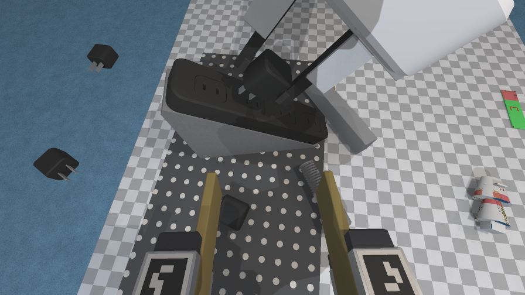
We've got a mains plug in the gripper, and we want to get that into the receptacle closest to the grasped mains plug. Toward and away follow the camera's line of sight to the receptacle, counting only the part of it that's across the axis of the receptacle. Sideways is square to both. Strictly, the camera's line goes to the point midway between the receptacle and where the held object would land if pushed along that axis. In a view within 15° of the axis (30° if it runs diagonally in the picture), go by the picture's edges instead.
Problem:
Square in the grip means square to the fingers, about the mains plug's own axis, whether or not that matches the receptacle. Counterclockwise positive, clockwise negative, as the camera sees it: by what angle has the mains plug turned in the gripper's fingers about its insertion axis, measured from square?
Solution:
22°
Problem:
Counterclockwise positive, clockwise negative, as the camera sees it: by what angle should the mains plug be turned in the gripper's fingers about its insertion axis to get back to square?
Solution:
-22°
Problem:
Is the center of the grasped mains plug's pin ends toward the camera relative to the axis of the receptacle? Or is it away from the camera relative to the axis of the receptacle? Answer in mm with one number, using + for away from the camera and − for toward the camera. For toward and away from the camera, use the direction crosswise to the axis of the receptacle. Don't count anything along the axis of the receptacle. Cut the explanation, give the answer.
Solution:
-8
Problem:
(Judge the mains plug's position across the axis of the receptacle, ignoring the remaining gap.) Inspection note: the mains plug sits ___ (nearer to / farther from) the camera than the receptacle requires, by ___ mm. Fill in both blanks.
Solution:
Nearer to, 8 mm
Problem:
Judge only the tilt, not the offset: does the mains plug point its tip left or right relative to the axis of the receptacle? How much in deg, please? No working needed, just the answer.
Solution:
Left, 9 degrees
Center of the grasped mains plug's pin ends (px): (244, 94)
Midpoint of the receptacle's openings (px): (252, 102)
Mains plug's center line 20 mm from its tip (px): (257, 84)
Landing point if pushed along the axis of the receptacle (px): (241, 98)
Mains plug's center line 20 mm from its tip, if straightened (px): (255, 82)
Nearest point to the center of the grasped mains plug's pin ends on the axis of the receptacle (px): (256, 98)
